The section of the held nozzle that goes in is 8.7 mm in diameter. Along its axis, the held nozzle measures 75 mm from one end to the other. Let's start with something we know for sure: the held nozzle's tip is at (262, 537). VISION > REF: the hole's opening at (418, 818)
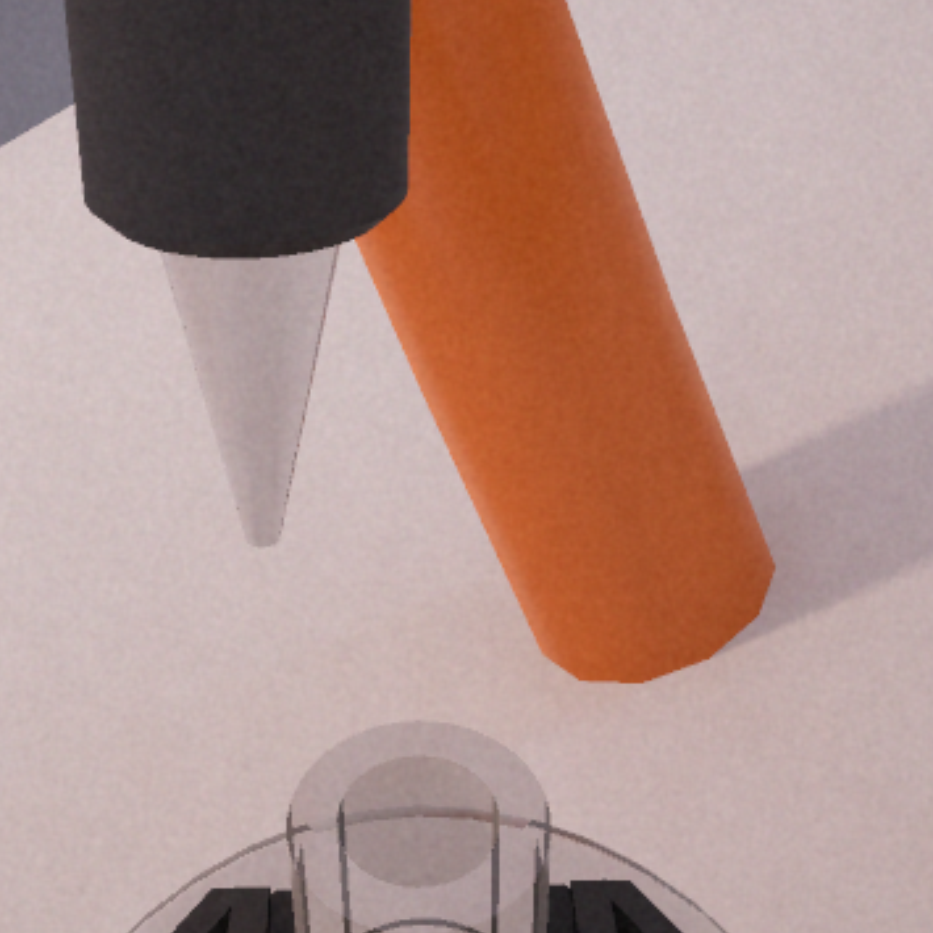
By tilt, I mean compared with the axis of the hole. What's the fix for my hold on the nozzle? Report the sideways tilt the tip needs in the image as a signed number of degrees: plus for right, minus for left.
2°
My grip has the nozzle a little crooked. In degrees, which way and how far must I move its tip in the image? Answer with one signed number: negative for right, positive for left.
-2°
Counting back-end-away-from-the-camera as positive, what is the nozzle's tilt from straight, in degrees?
3 degrees
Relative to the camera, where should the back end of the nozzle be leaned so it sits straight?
Toward the camera
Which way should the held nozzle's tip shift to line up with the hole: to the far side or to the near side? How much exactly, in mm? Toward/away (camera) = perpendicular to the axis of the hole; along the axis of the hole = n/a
0.7 mm to the near side
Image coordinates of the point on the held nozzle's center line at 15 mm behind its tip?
(250, 256)
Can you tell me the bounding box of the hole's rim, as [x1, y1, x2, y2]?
[337, 756, 500, 887]
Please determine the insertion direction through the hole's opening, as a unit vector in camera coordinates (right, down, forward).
[0.03, 0.89, 0.46]
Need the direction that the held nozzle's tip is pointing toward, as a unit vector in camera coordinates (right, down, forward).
[-0.01, 0.91, 0.42]
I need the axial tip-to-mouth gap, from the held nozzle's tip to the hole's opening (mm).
19.8
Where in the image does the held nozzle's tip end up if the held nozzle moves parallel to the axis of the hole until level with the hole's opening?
(288, 818)
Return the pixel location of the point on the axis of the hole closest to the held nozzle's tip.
(411, 535)
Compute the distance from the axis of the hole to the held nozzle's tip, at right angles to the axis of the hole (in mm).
7.4
